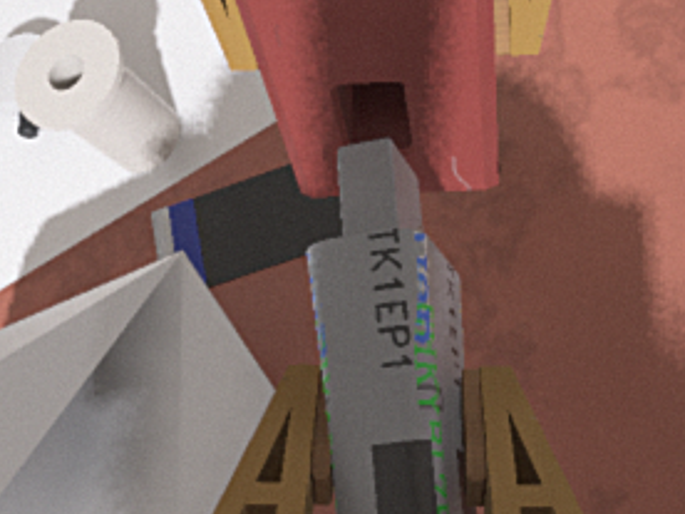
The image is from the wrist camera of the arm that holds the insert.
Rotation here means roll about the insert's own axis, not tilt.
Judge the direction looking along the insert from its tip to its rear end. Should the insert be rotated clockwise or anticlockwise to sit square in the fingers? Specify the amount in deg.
anticlockwise, 15 degrees
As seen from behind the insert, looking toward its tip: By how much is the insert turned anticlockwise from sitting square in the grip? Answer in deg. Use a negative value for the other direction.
15
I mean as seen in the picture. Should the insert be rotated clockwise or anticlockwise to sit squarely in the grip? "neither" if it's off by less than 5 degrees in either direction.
clockwise
